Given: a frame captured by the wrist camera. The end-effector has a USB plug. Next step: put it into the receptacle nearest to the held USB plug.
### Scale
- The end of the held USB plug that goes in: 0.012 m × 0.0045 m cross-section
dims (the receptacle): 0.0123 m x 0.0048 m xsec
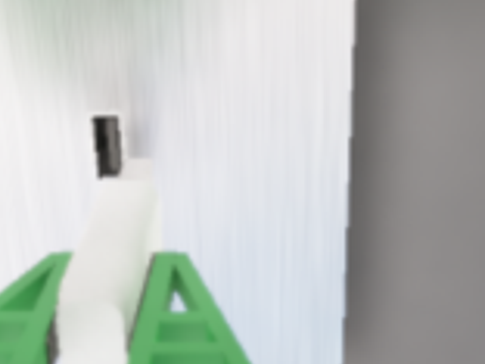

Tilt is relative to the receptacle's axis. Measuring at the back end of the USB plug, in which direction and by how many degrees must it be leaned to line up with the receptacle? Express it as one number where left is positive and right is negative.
-9°
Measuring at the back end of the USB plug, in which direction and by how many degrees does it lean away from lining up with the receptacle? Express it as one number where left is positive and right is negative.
+9°
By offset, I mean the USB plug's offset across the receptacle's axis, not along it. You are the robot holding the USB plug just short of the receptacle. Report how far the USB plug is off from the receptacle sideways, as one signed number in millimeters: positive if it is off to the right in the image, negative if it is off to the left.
+5.1 mm
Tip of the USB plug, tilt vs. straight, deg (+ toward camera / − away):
-6°
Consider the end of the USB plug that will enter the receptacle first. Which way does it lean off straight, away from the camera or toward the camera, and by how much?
Away from the camera, 6°
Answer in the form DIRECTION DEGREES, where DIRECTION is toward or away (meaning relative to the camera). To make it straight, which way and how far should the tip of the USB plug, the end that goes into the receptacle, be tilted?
toward 6
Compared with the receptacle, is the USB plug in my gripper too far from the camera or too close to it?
It's too far from the camera.
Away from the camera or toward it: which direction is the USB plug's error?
Away from the camera.
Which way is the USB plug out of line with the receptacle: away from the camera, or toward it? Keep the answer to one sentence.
It is out of line away from the camera.
